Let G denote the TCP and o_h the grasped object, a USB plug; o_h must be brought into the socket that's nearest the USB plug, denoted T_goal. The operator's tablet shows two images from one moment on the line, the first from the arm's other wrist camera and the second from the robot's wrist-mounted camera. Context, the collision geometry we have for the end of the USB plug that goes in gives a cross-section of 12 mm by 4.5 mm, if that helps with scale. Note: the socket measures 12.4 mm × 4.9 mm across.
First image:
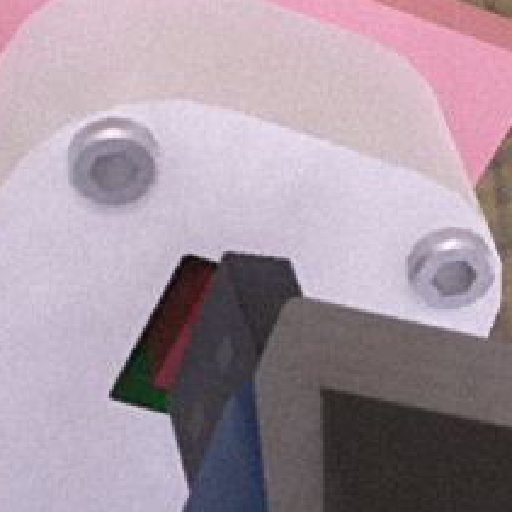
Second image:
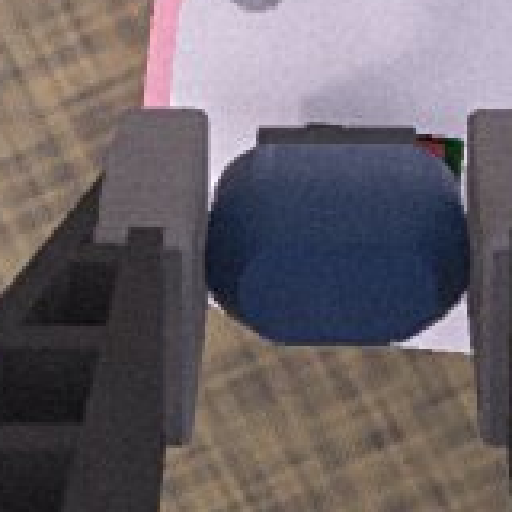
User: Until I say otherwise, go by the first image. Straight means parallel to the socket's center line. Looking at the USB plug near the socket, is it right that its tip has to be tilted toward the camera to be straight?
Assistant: No
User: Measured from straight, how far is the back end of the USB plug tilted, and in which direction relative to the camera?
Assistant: 3°, away from the camera
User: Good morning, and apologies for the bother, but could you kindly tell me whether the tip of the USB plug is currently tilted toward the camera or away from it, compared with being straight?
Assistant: Toward
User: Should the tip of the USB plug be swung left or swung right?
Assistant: It should be swung right.
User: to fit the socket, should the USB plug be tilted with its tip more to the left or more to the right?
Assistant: right
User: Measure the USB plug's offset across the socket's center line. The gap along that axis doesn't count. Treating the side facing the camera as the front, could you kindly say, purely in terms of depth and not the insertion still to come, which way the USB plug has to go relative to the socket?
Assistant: Toward the back
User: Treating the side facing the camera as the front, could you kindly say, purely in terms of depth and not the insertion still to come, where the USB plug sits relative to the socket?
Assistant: In front of it
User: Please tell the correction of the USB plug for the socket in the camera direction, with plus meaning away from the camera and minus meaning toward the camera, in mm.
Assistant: +2.5 mm
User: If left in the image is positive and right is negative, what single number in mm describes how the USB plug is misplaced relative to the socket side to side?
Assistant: -3.0 mm
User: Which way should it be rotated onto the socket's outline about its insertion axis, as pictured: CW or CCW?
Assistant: CW
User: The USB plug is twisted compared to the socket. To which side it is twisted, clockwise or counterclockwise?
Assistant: Counterclockwise
